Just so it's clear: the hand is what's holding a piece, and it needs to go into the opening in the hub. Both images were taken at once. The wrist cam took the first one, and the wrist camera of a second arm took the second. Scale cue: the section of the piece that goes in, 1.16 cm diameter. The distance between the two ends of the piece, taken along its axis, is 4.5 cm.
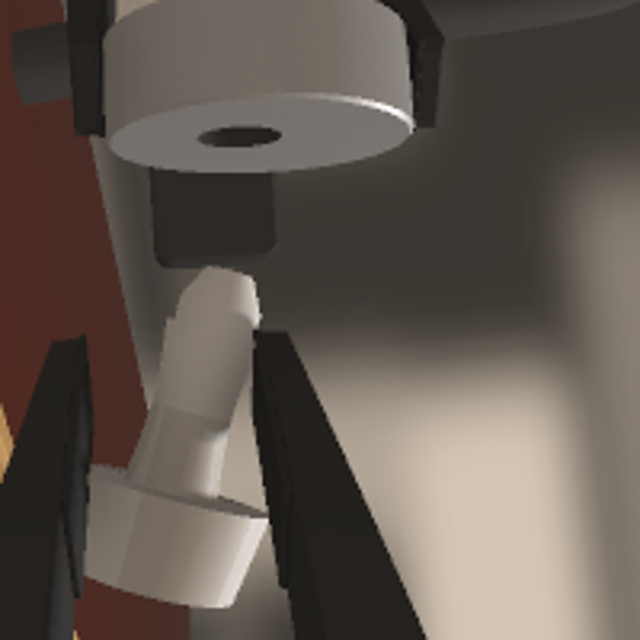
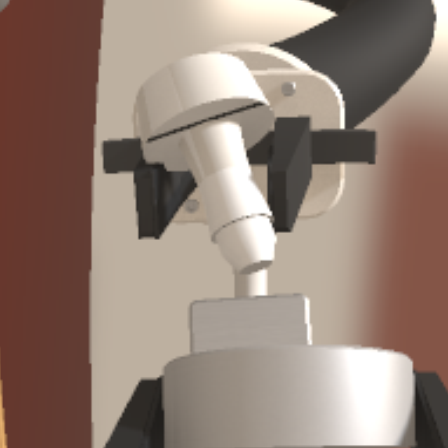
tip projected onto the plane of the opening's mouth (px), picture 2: (257, 370)
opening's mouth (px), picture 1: (239, 137)
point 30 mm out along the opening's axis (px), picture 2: (268, 217)
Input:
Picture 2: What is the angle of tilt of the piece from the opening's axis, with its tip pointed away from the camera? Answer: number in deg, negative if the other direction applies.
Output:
-1
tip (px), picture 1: (229, 273)
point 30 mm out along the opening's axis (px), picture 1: (248, 337)
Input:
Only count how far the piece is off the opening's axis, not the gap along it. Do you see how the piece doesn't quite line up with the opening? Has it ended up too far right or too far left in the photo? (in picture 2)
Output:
It's ended up too far left.
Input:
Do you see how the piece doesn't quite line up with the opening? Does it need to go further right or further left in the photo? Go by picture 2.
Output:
It needs to go further right.
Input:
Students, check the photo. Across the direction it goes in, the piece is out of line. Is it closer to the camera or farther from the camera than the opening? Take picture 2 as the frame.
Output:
Farther
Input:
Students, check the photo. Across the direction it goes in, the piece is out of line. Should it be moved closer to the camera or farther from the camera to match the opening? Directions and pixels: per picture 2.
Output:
Closer
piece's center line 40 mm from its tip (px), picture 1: (155, 546)
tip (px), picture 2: (256, 267)
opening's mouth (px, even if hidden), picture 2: (270, 366)
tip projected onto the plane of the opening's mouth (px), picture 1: (222, 130)
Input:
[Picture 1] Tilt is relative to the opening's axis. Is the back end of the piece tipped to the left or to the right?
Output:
left
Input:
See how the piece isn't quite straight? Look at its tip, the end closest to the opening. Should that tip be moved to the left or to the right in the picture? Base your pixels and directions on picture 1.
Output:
Left
